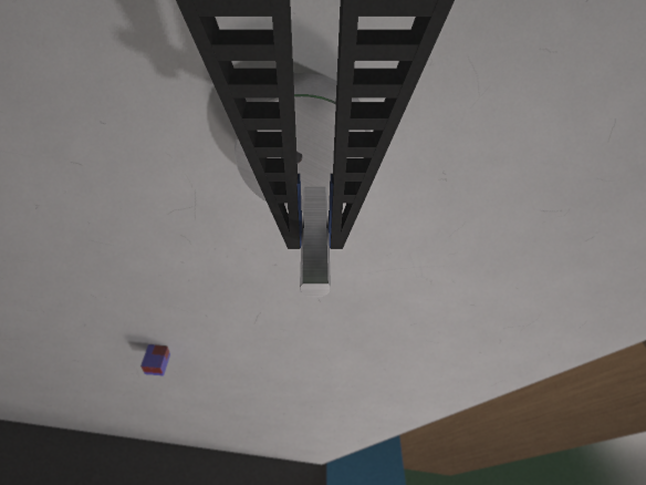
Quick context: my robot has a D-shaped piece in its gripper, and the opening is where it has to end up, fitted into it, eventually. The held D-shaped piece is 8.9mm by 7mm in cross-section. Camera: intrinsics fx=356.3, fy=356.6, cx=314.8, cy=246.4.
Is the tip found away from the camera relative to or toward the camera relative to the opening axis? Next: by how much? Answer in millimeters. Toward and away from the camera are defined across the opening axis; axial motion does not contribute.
Toward, 9.2 mm
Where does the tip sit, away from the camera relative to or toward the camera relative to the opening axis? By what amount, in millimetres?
Toward, 9.2 mm
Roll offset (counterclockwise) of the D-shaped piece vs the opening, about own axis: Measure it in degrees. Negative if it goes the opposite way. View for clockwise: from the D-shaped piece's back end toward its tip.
30
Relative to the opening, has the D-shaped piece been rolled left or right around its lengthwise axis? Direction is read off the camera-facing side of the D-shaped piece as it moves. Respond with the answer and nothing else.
Left
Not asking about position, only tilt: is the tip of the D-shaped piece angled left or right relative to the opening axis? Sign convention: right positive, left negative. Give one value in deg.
-1
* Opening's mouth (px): (291,155)
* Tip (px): (315,191)
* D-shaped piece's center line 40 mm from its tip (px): (315,278)
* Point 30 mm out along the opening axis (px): (285,199)
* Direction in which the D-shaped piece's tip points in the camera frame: [0.00, -0.74, 0.68]
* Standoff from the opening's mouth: 34.7 mm
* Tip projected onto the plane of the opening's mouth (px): (317,140)
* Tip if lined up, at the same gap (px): (284,207)
